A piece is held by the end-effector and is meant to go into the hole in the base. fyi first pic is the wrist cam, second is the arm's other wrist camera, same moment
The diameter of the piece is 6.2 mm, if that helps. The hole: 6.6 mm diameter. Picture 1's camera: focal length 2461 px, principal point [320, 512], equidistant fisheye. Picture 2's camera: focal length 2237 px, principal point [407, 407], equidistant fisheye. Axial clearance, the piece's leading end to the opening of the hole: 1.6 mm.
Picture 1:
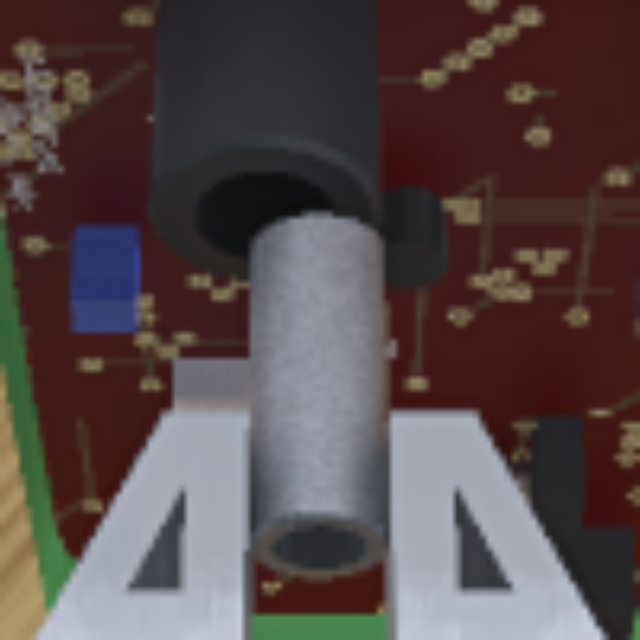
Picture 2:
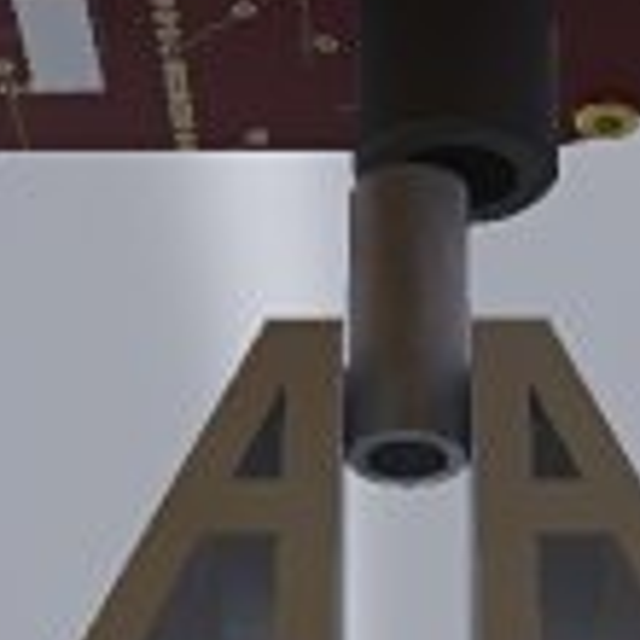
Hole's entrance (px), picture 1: [264, 217]
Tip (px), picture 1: [317, 253]
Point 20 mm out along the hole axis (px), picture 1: [260, 591]
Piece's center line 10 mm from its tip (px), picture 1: [319, 441]
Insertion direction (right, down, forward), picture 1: [0.00, -0.85, 0.53]
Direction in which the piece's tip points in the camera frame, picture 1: [-0.01, -0.88, 0.47]
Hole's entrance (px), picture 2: [456, 178]
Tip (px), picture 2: [409, 197]
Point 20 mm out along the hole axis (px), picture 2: [458, 533]
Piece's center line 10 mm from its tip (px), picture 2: [407, 364]
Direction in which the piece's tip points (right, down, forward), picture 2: [0.01, -0.87, 0.49]
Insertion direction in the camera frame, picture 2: [0.00, -0.90, 0.43]
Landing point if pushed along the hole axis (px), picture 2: [409, 171]
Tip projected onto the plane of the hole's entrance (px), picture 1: [317, 225]
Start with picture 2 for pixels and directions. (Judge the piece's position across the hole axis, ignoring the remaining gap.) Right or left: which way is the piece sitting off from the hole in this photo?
left
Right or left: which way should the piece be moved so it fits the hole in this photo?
right
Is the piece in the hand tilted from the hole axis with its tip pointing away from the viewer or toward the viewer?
Away
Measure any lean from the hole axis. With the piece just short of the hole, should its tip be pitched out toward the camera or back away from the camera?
Out toward the camera
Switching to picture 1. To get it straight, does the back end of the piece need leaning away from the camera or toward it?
Toward the camera
